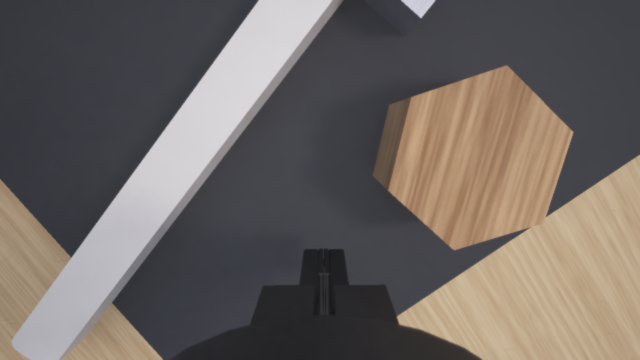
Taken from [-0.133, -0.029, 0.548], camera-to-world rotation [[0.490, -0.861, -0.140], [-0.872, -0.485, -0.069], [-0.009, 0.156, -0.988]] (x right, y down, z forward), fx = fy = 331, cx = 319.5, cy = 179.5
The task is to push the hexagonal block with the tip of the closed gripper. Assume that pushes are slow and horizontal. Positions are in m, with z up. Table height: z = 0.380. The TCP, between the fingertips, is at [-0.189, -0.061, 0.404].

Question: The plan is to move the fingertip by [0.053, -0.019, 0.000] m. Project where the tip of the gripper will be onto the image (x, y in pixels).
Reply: [420, 189]

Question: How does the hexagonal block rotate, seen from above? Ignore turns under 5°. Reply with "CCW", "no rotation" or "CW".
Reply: no rotation
